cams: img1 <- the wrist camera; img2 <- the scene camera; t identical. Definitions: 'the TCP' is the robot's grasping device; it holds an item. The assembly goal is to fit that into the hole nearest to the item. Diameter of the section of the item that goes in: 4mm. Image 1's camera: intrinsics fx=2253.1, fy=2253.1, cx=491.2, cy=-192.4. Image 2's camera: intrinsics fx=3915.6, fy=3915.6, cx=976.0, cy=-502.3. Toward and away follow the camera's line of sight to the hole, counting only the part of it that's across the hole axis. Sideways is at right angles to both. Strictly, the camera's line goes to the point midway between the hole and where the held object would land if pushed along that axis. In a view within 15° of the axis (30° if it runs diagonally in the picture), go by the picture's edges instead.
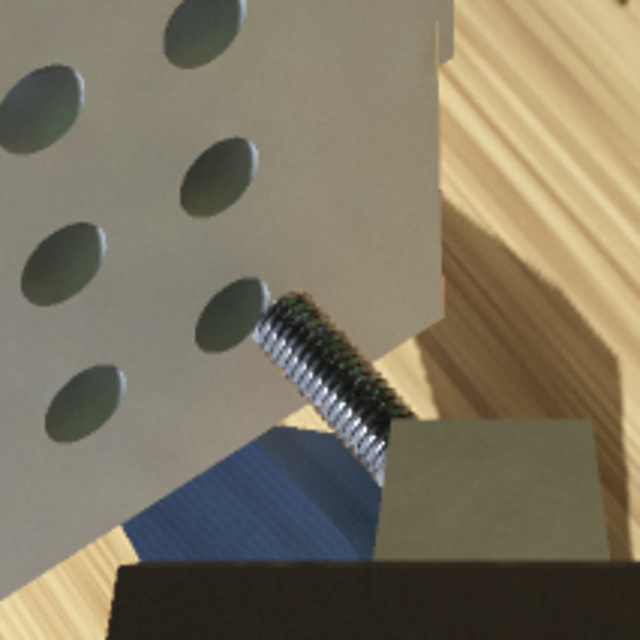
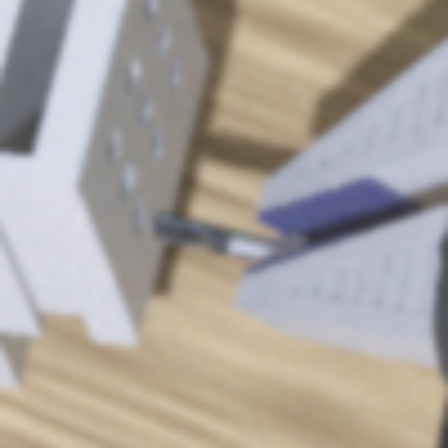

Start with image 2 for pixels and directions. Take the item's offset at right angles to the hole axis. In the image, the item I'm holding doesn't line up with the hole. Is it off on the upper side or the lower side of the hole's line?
lower
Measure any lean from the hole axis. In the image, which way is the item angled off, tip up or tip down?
Tip up
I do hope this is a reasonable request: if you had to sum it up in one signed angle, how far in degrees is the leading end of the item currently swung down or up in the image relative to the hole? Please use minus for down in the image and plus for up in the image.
+7°
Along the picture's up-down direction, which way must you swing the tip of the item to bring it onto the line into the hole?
Downward
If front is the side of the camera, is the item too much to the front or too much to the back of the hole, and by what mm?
Too much to the back, 1.8 mm.
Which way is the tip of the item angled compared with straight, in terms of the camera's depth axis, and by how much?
Away from the camera, 4°
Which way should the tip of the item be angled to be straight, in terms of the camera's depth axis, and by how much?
Toward the camera, 4°
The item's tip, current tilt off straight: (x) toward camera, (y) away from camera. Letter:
y
